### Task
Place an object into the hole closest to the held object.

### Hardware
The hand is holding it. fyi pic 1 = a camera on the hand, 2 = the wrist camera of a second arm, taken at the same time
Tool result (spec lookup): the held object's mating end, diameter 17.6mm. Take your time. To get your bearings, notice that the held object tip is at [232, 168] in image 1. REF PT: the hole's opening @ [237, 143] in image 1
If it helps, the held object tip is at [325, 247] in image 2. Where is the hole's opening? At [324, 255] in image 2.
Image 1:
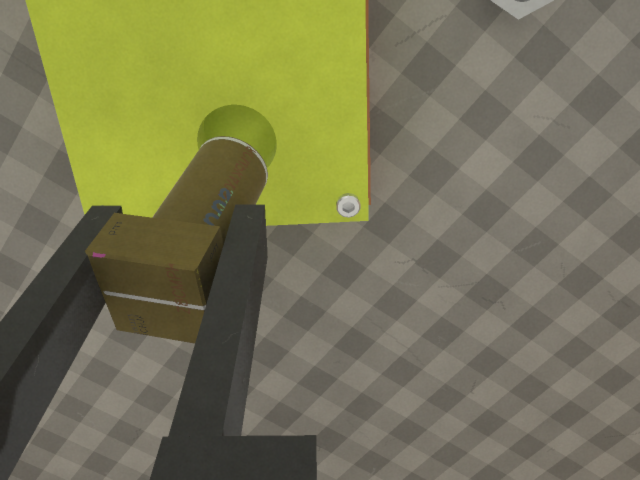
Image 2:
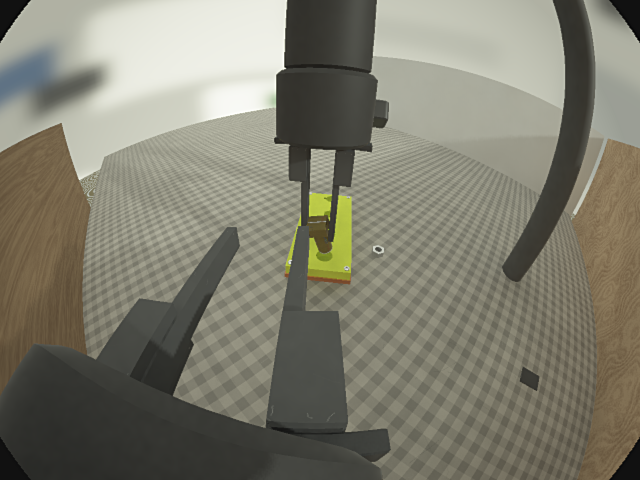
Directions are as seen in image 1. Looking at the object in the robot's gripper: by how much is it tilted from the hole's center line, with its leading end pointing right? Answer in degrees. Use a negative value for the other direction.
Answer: 9
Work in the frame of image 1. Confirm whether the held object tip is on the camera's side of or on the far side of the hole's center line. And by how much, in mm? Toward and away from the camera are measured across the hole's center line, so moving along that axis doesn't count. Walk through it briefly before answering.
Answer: Image 1: leading end at [232, 168], hole at [237, 143]
Image 2: leading end at [325, 247], hole at [324, 255]
Let g be the gap along the axis, d the offset away from image 1's camera, and s the offset to the right in image 1
s ≈ 0.7 mm
In image 1 it looks 5.9 mm out along the axis: 0.38 g + 0.93 d - 0.01 s = 5.9
In image 2 it looks 9.3 mm out along the axis: 0.72 g - 0.63 d - 0.29 s = 9.3
Solving: g = 13.8 mm, d = 0.7 mm
Answer: Far side, 0.7 mm
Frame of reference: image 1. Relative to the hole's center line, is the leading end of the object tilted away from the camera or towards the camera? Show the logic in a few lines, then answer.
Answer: Leading end at [232, 168]
30 mm back along its center line: [182, 251]
If it were straight, that would be at [214, 228]
The difference has a component of 34.9 px away from the camera
At about 4.26 px/mm, that's 34.9 / 4.26 = 8.2 mm
Its rear end leans asin(8.2 / 30) = 16° that way, so its leading end points towards the camera
Answer: Towards
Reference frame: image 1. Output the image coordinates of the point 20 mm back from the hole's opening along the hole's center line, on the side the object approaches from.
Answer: [227, 175]
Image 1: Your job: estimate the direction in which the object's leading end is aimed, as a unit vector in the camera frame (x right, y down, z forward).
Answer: [0.23, -0.65, 0.72]
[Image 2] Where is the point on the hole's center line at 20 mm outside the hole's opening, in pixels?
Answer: [325, 243]
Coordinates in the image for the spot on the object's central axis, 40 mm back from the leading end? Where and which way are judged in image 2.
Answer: [317, 225]
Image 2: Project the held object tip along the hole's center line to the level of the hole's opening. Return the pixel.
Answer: [324, 256]
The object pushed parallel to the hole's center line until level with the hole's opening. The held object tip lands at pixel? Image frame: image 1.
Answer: [238, 146]
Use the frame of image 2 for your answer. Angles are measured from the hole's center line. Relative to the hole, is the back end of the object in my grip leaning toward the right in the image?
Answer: No
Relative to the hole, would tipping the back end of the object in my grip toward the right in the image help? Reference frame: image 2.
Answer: Yes
